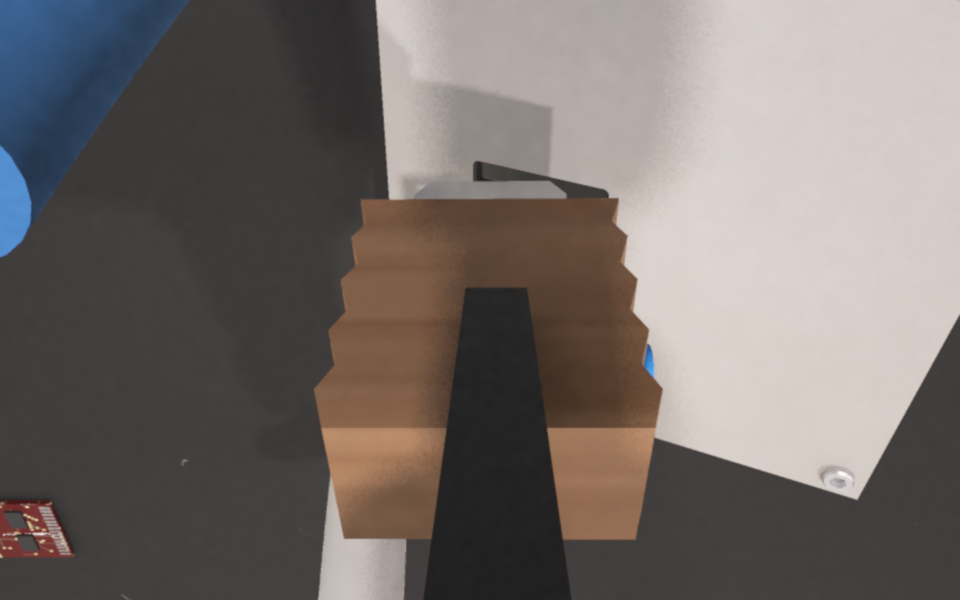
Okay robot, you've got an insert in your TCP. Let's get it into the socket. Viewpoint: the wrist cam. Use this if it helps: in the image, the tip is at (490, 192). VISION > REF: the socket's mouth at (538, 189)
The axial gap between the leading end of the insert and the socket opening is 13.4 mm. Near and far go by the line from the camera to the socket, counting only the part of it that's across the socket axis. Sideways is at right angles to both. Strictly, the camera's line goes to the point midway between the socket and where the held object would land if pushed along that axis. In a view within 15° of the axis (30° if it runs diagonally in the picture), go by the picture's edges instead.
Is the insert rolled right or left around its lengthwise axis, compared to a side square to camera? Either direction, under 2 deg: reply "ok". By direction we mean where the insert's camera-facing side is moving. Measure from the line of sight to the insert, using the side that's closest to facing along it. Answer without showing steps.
ok

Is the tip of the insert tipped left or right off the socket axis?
left

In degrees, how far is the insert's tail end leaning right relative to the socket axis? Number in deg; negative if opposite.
17.8

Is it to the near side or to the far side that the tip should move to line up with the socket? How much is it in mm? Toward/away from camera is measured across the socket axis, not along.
3.5 mm to the far side

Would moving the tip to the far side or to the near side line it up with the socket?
far side

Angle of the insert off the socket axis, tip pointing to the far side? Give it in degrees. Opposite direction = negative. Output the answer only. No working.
11.5

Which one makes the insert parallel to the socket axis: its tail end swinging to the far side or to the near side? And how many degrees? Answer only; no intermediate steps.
11.5 deg to the far side

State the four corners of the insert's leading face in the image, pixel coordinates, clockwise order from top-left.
(429, 181), (551, 180), (550, 203), (430, 203)

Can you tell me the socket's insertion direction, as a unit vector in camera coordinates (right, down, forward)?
[0.37, -0.61, 0.70]

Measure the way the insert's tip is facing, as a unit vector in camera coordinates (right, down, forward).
[0.01, -0.63, 0.78]

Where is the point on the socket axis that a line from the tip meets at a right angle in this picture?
(515, 227)

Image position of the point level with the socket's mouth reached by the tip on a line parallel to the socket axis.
(515, 156)

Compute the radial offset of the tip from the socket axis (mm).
8.0
